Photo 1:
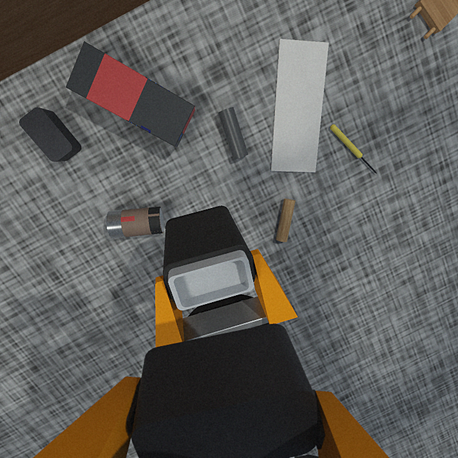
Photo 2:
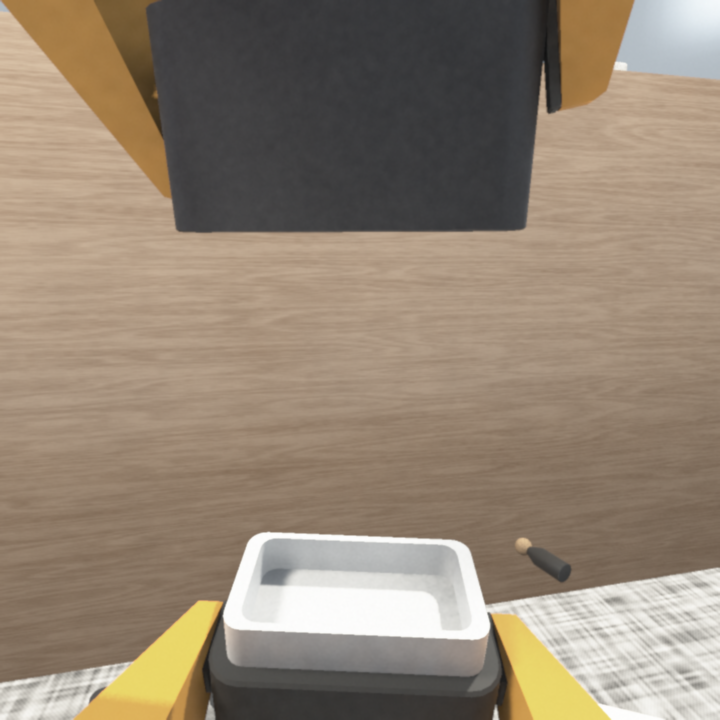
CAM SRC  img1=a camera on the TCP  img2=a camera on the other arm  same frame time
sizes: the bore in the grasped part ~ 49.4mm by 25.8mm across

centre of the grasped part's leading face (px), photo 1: [220, 364]
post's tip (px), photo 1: [212, 284]
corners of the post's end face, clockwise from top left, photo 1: [166, 278], [247, 255], [255, 289], [178, 311]
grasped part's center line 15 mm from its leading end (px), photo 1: [225, 399]
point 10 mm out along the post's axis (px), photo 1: [214, 293]
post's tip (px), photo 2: [357, 579]
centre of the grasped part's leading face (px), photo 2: [352, 225]
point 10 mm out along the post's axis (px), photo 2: [359, 538]
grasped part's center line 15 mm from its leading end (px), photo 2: [351, 127]
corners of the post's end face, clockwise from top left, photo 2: [251, 532], [467, 540], [494, 640], [218, 628]
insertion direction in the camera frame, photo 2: [-0.03, 0.94, 0.34]
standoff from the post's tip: 68 mm
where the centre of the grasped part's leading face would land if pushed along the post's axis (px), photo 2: [345, 547]
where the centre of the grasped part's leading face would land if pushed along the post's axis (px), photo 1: [203, 273]
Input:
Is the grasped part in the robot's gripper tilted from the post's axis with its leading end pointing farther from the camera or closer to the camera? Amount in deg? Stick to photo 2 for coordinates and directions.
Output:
0.3 degrees closer
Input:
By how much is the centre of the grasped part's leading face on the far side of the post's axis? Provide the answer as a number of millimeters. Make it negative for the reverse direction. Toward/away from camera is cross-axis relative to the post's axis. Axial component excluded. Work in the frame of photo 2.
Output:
9
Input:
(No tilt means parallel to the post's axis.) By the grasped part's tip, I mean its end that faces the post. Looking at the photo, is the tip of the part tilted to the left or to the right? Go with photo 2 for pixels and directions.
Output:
To the right.
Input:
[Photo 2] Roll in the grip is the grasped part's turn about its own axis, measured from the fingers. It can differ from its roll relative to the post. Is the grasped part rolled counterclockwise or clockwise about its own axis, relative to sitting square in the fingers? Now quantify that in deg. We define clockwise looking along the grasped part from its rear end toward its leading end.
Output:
10.7 degrees counterclockwise
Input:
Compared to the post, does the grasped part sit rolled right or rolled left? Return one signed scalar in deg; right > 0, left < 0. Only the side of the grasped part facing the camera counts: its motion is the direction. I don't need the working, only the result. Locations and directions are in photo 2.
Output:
-4.4
